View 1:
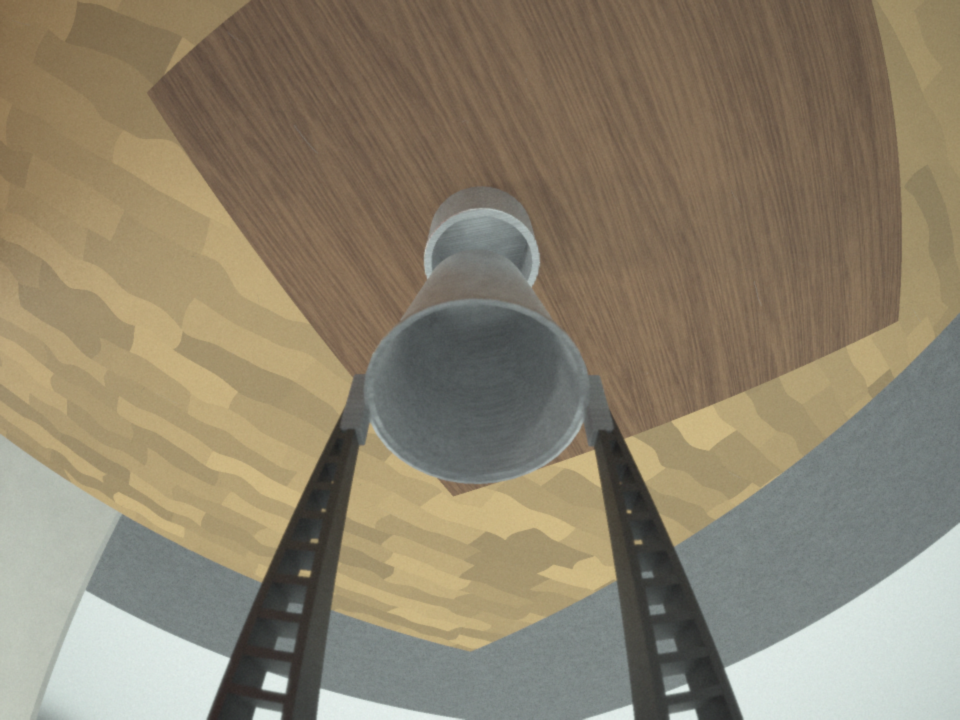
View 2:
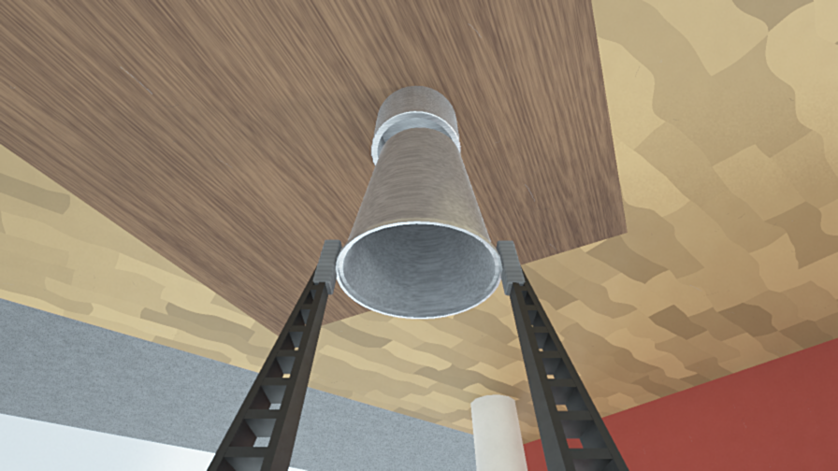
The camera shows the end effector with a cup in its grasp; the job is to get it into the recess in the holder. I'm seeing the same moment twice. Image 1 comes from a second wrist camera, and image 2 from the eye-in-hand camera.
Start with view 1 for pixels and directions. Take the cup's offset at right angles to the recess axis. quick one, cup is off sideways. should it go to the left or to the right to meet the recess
to the right
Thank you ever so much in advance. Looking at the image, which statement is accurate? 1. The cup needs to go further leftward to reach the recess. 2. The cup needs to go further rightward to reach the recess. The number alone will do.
2
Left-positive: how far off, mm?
2.5 mm
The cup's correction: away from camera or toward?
Toward the camera.
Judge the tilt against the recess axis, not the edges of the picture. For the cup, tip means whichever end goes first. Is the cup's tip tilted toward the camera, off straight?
No.
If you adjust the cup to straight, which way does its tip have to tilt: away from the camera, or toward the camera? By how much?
Toward the camera, 5 degrees
